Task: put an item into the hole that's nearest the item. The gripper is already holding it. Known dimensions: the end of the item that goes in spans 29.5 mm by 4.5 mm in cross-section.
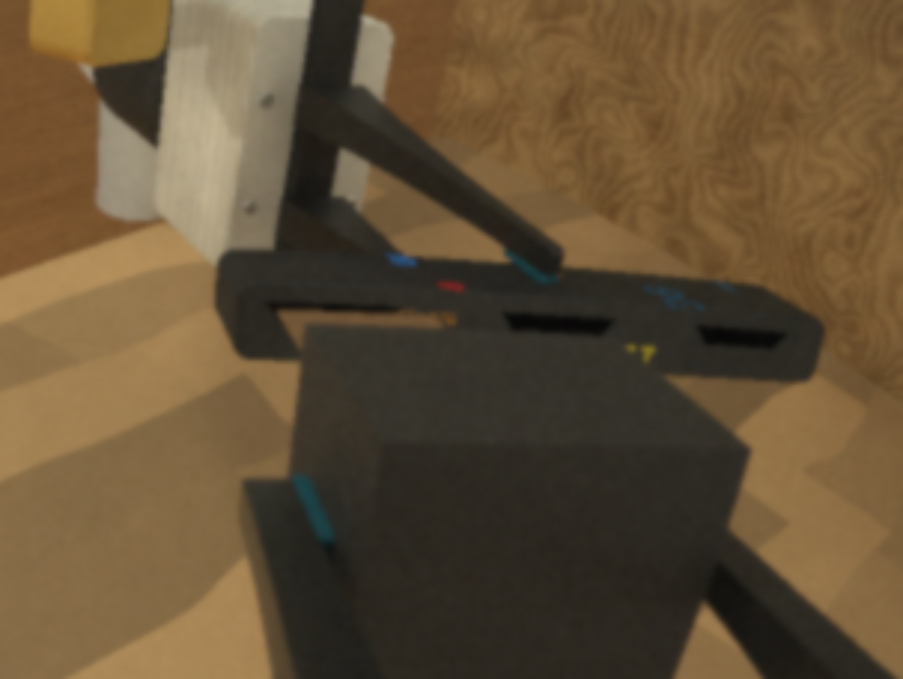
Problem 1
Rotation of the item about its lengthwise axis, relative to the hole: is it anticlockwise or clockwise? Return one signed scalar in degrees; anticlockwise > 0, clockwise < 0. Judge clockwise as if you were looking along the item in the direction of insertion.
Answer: 0
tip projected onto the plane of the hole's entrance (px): (318, 279)
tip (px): (354, 324)
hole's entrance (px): (334, 314)
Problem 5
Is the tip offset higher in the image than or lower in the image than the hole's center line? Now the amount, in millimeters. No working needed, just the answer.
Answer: higher, 7.3 mm
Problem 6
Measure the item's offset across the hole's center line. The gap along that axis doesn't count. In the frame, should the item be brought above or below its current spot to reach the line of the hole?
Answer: Below
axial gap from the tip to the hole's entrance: 27.7 mm
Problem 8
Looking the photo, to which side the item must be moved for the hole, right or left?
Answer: Right
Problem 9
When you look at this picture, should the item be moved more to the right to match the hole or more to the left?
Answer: right
